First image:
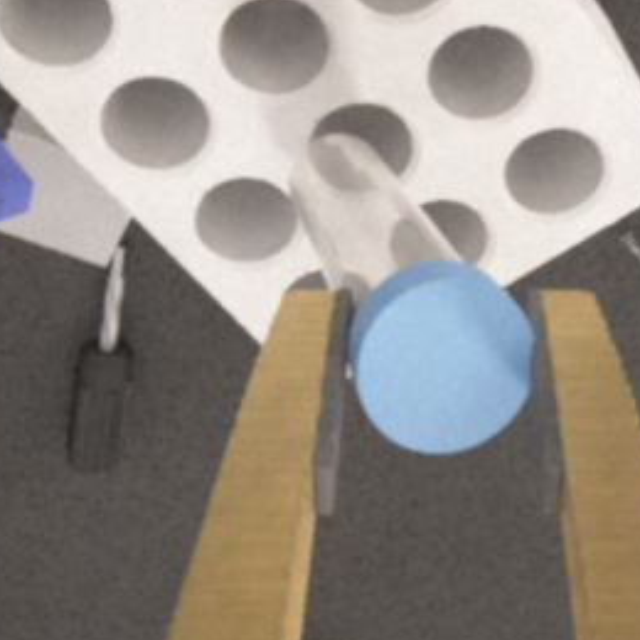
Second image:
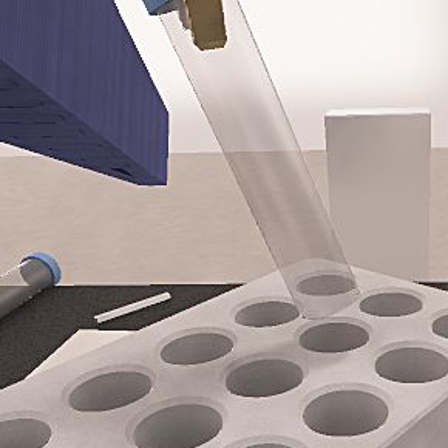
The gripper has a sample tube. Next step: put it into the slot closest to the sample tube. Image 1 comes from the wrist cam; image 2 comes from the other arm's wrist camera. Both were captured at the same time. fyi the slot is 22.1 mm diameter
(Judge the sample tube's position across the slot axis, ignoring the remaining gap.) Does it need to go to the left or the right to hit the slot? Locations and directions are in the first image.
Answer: right
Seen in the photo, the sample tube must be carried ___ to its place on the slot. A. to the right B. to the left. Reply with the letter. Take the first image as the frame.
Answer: A
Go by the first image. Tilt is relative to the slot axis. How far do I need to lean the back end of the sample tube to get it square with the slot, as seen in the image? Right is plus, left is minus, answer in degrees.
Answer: -8°
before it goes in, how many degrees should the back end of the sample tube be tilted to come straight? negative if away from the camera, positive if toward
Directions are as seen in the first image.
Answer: -18°
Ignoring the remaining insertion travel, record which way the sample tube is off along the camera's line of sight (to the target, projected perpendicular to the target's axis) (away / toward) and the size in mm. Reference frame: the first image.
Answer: Toward, 1.8 mm
